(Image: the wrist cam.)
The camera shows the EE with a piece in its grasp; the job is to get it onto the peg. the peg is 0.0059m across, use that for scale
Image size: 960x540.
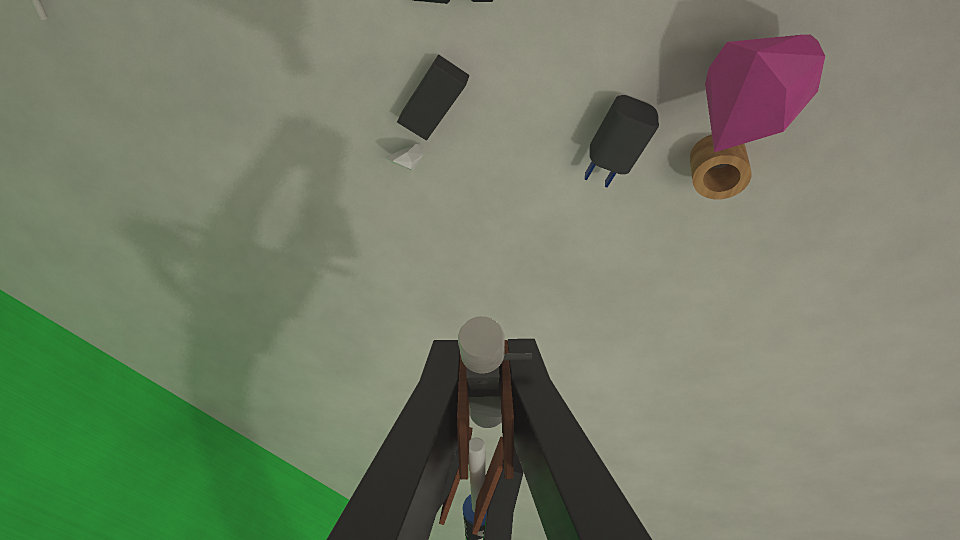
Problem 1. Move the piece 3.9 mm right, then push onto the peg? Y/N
No. That move goes the wrong way. Tilt the piece's rear end 12° farther from the camera, pivoting on its leading end. Shift the piece 3.9 mm left. Then slide it straight on.
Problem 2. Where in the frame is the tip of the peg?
(476, 445)
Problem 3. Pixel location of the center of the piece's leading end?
(487, 409)
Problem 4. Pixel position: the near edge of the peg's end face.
(476, 451)
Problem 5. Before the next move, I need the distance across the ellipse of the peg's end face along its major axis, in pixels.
14 px
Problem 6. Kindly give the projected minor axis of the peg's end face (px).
13 px
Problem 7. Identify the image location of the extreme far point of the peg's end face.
(476, 438)
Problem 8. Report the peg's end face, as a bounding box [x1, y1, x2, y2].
[469, 438, 483, 451]
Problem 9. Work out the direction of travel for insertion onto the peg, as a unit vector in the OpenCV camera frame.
[0.01, 0.63, 0.78]
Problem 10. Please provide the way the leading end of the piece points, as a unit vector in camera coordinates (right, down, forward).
[0.03, 0.46, 0.89]
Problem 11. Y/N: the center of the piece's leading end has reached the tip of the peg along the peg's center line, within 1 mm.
no
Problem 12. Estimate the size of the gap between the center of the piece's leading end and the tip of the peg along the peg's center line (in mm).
25.3 mm
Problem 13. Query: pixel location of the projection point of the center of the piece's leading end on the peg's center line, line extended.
(474, 410)
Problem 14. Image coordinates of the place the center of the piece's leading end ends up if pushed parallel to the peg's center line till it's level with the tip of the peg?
(488, 444)
